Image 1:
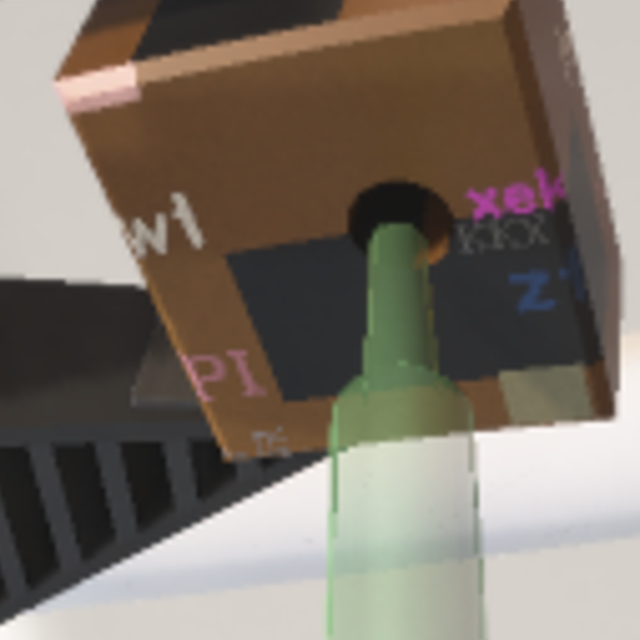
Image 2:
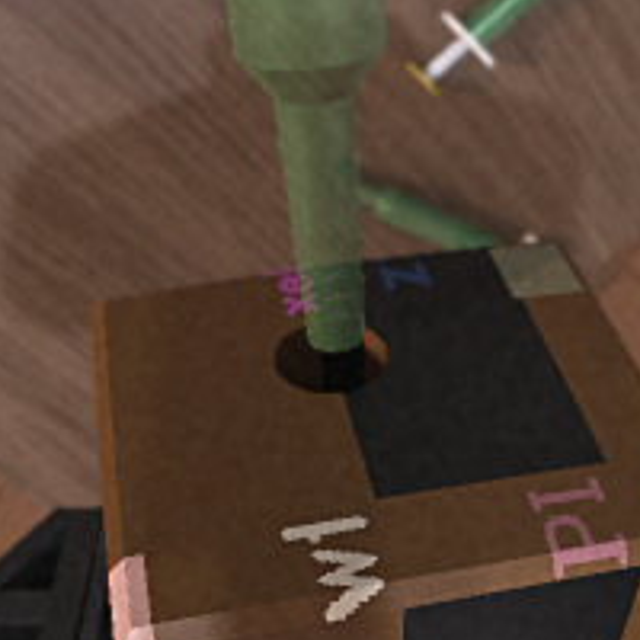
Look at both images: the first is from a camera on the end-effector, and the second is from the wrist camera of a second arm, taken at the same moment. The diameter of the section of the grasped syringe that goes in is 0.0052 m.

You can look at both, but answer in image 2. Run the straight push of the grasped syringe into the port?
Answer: No. Tilt the grasped syringe's tail end 3° right and 8° toward the camera, pivoting on its tip. Then guide it straight in.
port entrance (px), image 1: (401, 225)
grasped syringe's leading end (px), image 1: (398, 245)
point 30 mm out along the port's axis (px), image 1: (348, 494)
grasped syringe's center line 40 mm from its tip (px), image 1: (405, 615)
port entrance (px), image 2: (330, 356)
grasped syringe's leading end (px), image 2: (336, 336)
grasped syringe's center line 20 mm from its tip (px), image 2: (312, 75)
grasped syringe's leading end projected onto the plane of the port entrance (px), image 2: (337, 356)
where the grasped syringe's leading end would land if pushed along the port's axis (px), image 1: (401, 230)
